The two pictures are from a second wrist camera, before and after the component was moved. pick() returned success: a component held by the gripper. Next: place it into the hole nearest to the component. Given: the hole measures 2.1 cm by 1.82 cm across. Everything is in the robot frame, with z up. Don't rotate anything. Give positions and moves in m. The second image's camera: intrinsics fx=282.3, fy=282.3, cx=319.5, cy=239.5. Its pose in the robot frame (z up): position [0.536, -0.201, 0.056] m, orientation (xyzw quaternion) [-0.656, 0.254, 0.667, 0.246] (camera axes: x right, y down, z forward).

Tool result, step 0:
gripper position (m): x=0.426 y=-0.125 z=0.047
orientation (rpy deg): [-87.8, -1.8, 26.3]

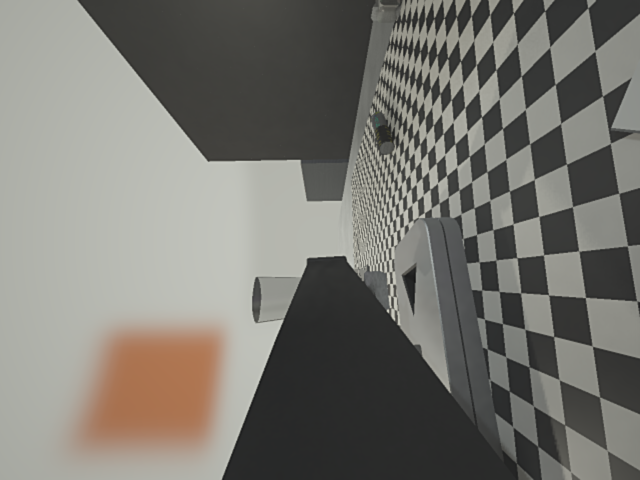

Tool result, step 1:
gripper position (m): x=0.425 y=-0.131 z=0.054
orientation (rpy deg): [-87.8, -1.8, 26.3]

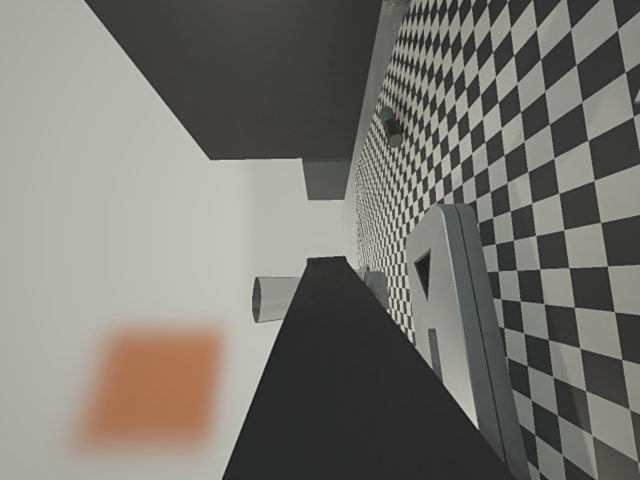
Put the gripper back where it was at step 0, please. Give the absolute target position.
x=0.426 y=-0.125 z=0.047
